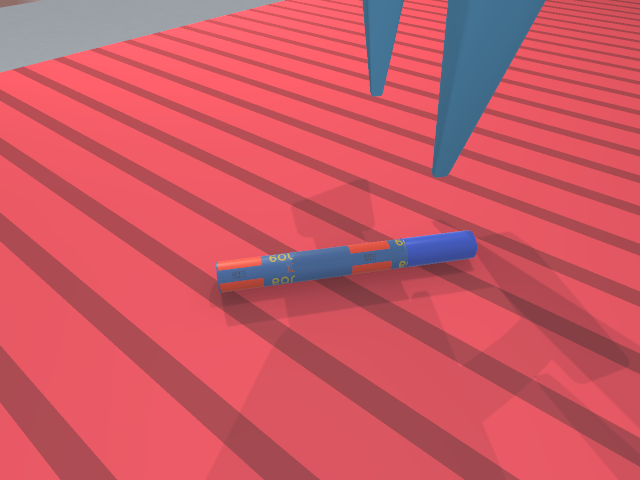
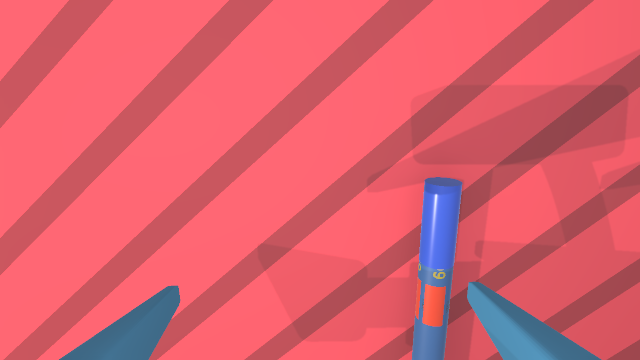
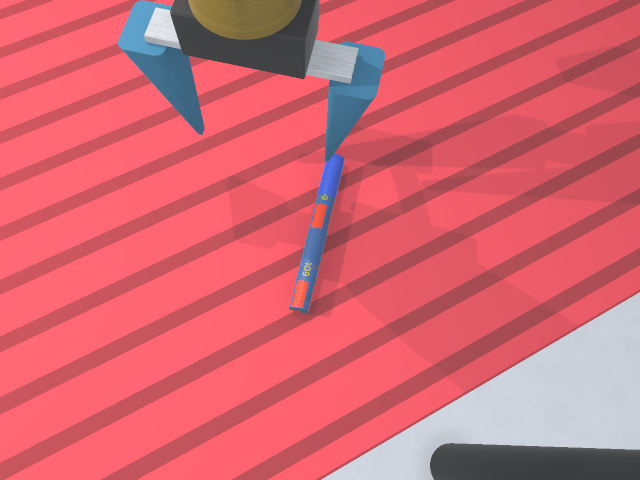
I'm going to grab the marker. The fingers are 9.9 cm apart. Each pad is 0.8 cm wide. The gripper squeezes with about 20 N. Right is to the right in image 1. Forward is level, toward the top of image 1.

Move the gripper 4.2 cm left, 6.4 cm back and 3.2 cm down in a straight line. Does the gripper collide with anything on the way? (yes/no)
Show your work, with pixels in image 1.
Path of the gripper's tip: [403, 129] to [332, 242]
Height above the table: 5.4 cm to 2.2 cm
Nothing is in the way.
Answer: no
